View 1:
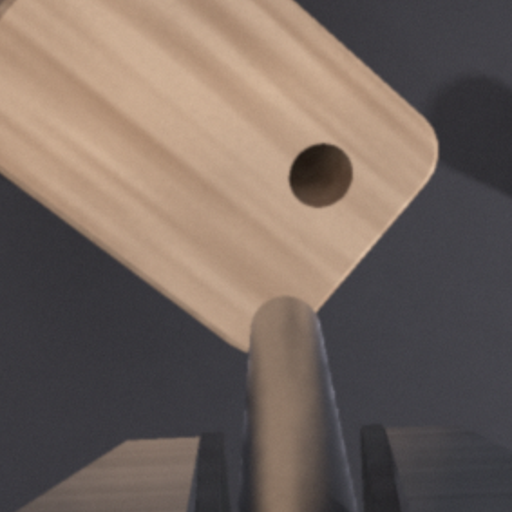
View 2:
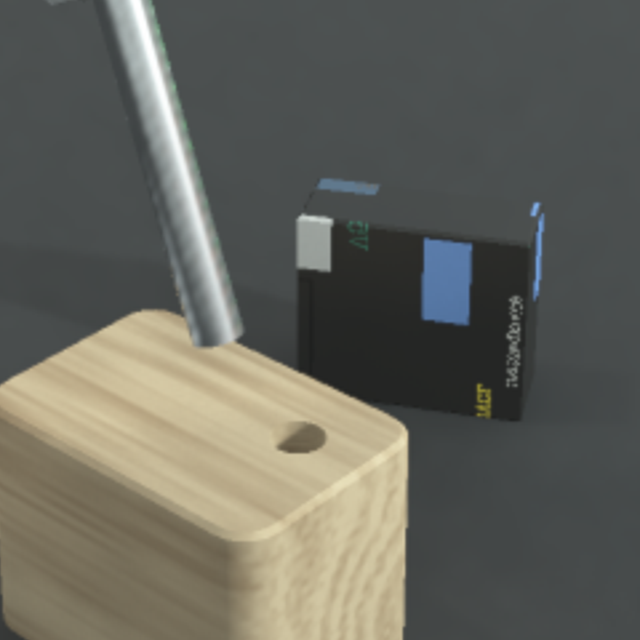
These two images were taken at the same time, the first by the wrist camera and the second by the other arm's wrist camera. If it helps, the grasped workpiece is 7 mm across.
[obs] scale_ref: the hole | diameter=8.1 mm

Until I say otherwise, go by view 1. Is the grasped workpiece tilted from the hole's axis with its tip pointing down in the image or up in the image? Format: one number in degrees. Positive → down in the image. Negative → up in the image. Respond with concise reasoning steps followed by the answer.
Tip at (285, 330)
30 mm back along its center line: (292, 436)
If it were straight, that would be at (396, 504)
The difference has a component of 68.7 px up in the image
At about 12.6 px/mm, that's 68.7 / 12.6 = 5.5 mm
Its rear end leans asin(5.5 / 30) = 11° that way, so its tip points down in the image
Answer: 11
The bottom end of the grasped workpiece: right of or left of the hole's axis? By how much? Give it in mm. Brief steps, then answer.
Tip at (285, 330), hole at (321, 175)
Gap along the axis ≈ 21.8 mm
Pushed straight in, it lands at (236, 254)
Its miss has a component of 83.7 px left
Scale that way ≈ 8.03 px/mm
Offset = 83.7 / 8.03 = 10.4 mm
Answer: left, 10.4 mm
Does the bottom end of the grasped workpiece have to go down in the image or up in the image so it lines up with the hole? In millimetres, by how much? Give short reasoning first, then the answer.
Tip at (285, 330), hole at (321, 175)
Gap along the axis ≈ 21.8 mm
Pushed straight in, it lands at (236, 254)
Its miss has a component of 73.4 px down in the image
Scale that way ≈ 7.92 px/mm
Offset = 73.4 / 7.92 = 9.3 mm
Answer: up, 9.3 mm
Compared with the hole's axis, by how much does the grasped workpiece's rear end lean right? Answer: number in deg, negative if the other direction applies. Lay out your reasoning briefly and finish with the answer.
Tip at (285, 330)
30 mm back along its center line: (292, 436)
If it were straight, that would be at (396, 504)
The difference has a component of 100.6 px left
At about 13.36 px/mm, that's 100.6 / 13.36 = 7.5 mm
Its rear end leans asin(7.5 / 30) = 14° that way, so its tip points right
Answer: -14
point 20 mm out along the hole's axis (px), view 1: (380, 229)
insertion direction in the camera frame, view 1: [-0.21, -0.20, 0.96]
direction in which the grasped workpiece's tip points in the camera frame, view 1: [0.05, -0.02, 1.00]
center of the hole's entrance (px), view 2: (297, 437)
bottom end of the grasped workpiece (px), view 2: (218, 336)
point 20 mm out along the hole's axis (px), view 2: (297, 312)
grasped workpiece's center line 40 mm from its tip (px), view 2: (135, 47)
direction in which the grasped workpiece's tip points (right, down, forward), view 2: [0.25, 0.94, 0.25]
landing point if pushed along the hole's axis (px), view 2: (220, 475)
